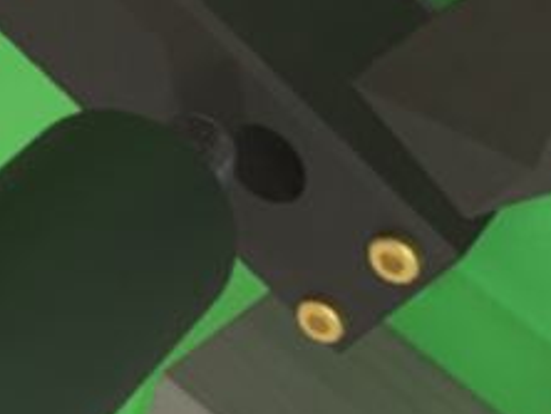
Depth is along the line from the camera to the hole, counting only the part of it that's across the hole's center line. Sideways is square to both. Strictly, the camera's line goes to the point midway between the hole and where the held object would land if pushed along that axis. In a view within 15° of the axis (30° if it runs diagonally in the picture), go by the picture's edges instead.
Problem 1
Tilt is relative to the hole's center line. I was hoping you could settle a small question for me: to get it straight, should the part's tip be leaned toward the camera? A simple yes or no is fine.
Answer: Yes
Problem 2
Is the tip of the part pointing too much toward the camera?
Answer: No
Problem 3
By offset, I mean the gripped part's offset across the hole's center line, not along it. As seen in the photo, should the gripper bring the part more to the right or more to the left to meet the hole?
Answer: It should bring it more to the right.
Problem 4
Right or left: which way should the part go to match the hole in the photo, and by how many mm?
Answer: Right, 6.7 mm
